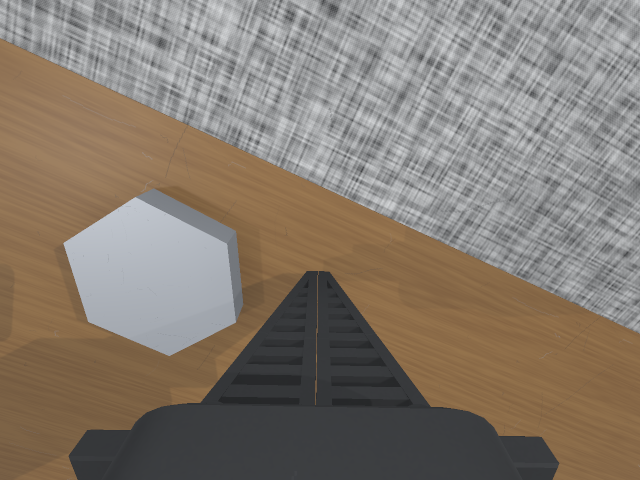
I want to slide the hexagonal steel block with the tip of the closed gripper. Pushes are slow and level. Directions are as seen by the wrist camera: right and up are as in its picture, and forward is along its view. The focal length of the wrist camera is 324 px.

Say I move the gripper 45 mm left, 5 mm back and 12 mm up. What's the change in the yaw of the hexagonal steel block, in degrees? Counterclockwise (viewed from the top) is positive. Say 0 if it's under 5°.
10
